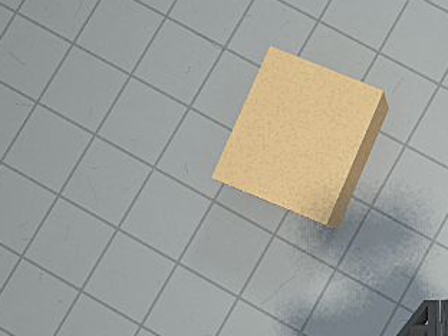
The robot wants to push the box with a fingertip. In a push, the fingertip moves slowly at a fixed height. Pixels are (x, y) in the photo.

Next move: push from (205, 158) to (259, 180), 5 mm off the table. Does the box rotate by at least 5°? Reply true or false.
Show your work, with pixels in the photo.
In the photo, it goes mostly right.
The center of mass is at (305, 141). Projected to the push's height, it's at (309, 146).
The push's line passes below the center of mass.
Pushing right, below the center of mass, turns it counterclockwise.
Answer: true
